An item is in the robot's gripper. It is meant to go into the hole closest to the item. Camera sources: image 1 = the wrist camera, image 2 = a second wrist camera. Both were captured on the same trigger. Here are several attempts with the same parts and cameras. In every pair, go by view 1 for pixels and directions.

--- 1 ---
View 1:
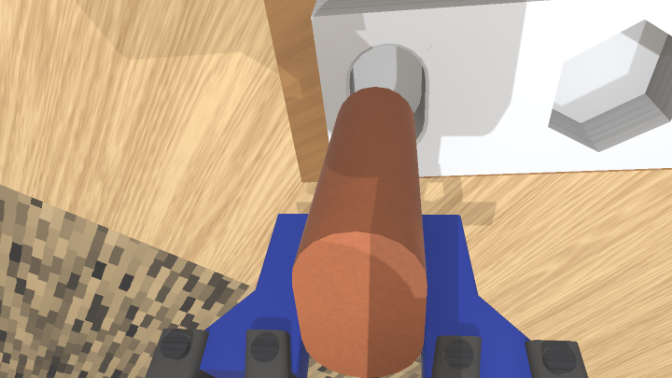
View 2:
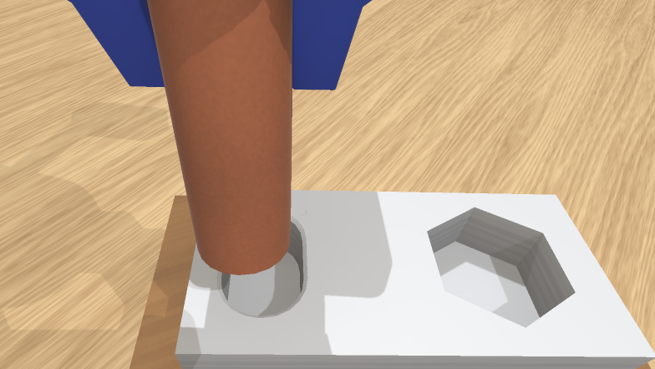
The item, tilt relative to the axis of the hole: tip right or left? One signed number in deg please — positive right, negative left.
2
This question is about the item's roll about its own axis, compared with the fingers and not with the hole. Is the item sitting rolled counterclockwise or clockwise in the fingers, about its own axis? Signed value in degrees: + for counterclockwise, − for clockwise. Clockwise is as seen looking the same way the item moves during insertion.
0
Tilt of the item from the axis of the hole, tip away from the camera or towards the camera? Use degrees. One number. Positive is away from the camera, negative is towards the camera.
8
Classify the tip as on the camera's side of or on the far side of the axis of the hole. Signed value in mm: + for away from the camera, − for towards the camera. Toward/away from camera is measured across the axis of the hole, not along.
2.8
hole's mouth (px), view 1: (387, 104)
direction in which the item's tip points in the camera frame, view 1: [0.08, -0.57, 0.82]
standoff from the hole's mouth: 17.7 mm

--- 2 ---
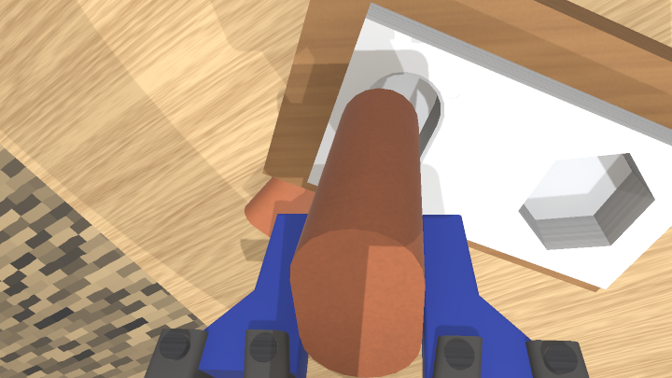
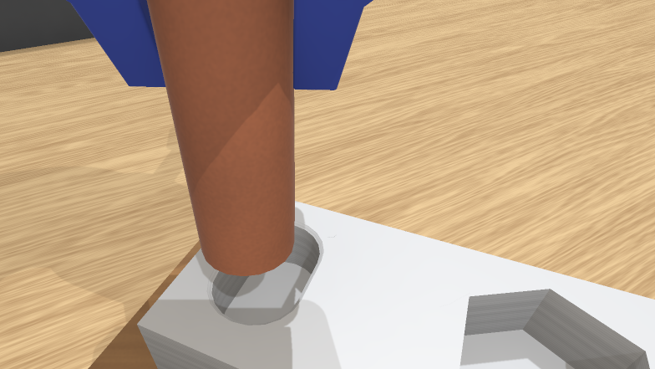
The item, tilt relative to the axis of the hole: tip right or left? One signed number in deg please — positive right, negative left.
0
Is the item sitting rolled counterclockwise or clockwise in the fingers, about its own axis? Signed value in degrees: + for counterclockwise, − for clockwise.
0
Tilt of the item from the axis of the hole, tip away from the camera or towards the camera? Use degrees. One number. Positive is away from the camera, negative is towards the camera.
2
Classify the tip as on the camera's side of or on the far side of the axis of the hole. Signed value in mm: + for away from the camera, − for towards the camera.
-1.0
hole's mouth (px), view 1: (393, 131)
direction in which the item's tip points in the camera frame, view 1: [0.10, -0.56, 0.82]
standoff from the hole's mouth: 13.1 mm

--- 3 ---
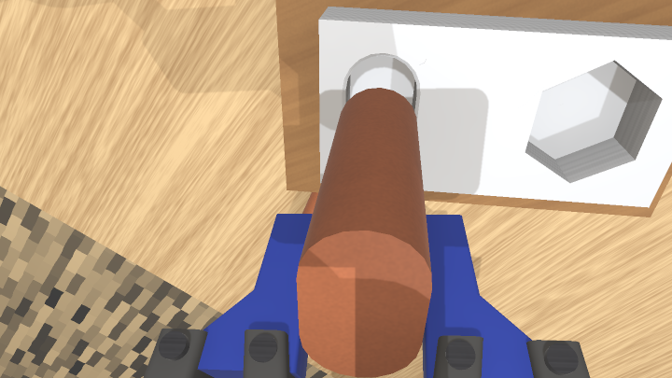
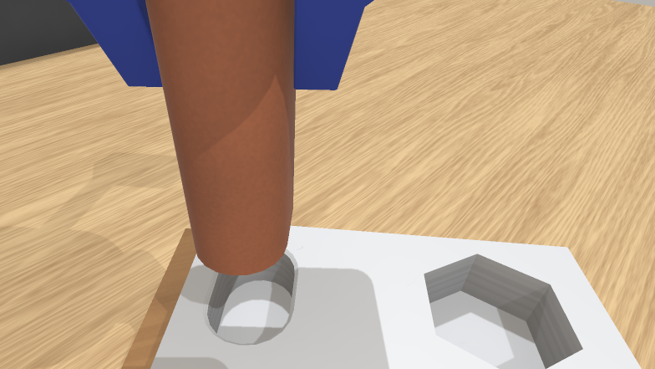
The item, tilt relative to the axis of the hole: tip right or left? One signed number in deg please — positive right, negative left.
0
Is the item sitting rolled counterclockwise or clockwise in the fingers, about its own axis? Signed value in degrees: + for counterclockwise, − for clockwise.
-5
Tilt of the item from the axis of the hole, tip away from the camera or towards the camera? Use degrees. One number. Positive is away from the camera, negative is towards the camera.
0
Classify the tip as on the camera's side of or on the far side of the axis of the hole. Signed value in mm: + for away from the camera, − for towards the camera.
0.6
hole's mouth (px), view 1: (379, 112)
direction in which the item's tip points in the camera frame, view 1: [0.07, -0.57, 0.82]
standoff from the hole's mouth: 23.7 mm

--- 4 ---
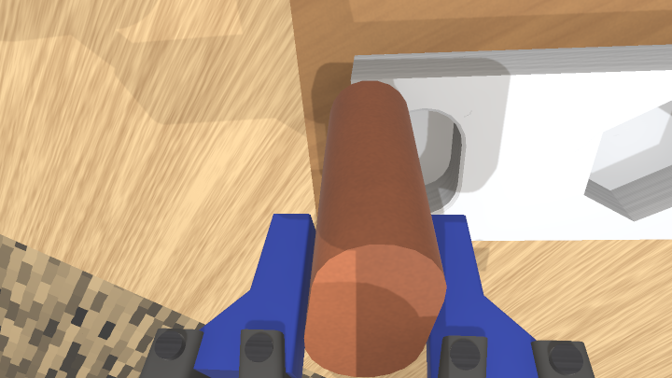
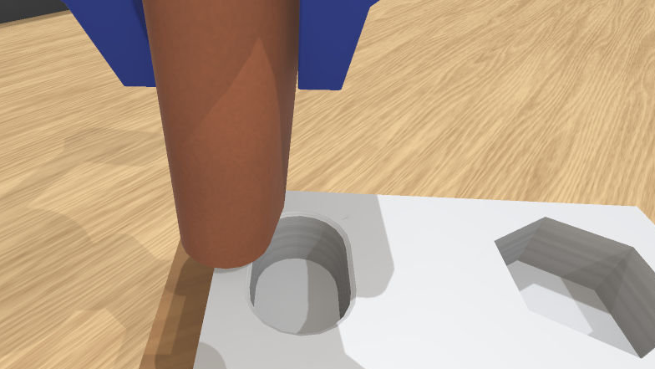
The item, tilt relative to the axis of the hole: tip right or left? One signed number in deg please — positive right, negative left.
-2
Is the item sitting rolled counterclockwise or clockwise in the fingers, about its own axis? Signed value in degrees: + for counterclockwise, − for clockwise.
-12
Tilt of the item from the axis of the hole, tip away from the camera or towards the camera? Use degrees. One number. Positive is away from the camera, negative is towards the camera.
-2
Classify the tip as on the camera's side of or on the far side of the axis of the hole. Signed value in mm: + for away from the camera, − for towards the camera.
-11.9
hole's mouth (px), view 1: (421, 168)
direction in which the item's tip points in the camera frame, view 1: [0.00, -0.62, 0.79]
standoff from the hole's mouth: 3.7 mm

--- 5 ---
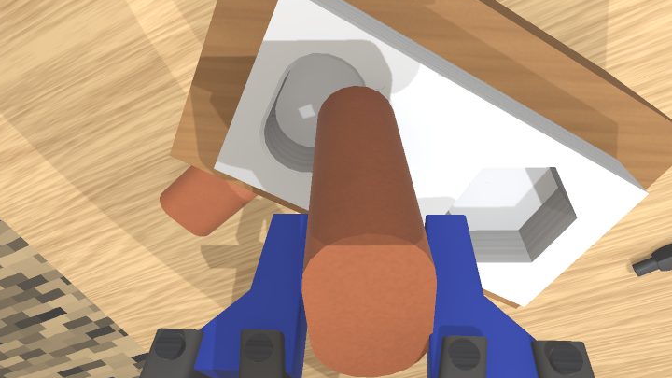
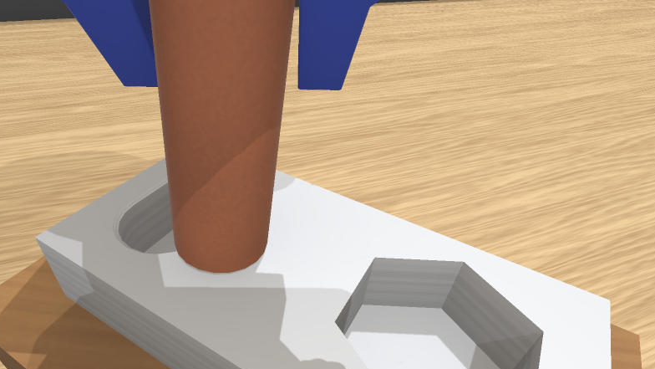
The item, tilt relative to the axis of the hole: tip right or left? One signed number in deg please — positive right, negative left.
-4
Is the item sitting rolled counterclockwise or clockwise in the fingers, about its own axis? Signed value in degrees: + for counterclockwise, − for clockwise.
0
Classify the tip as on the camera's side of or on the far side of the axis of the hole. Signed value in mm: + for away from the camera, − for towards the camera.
3.6
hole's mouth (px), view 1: (312, 120)
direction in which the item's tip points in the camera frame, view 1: [-0.03, -0.58, 0.81]
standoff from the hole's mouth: 1.7 mm
